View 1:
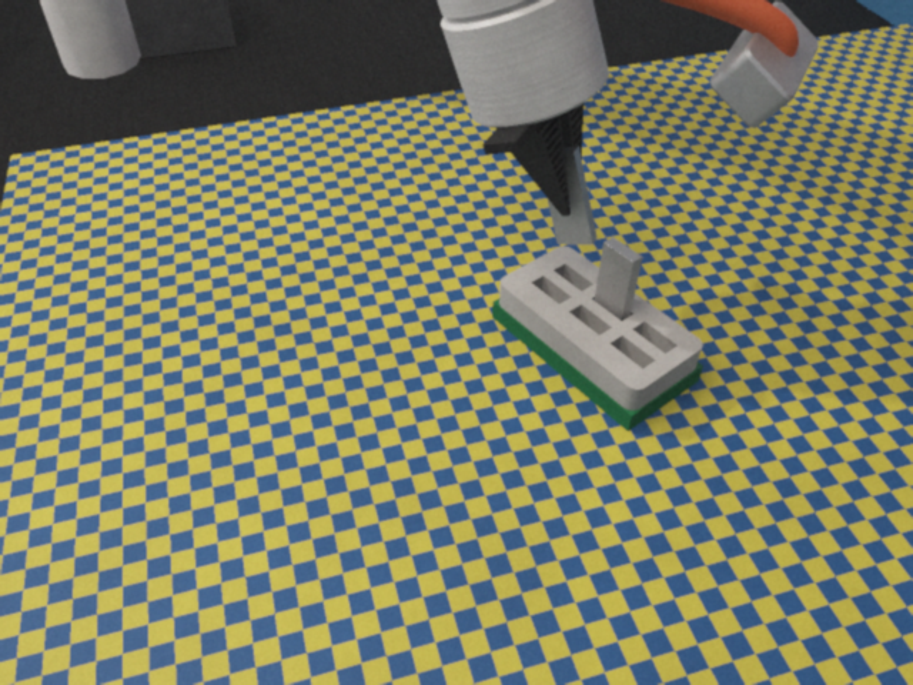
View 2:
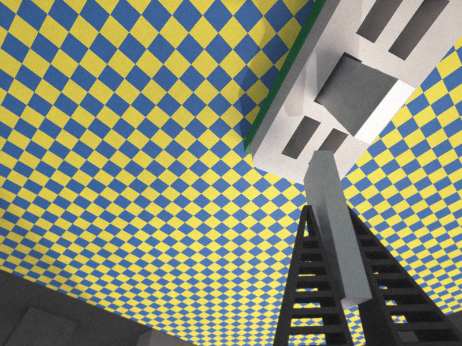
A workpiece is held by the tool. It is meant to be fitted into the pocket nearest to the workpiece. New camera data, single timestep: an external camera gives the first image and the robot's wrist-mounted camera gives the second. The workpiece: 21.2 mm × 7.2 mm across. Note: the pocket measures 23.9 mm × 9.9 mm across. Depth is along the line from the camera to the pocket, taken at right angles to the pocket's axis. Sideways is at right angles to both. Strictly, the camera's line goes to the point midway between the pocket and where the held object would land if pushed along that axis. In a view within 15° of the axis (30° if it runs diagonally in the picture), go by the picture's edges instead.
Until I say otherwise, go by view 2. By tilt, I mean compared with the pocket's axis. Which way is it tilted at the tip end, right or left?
right

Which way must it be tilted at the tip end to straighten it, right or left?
left

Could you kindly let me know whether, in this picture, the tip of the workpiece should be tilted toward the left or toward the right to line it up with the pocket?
The tip should be tilted toward the left.

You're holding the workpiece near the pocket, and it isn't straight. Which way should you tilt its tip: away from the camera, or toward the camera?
away

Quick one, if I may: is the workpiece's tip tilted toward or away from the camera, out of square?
Toward

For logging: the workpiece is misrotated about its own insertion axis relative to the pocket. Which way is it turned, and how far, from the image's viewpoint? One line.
counterclockwise 24 degrees
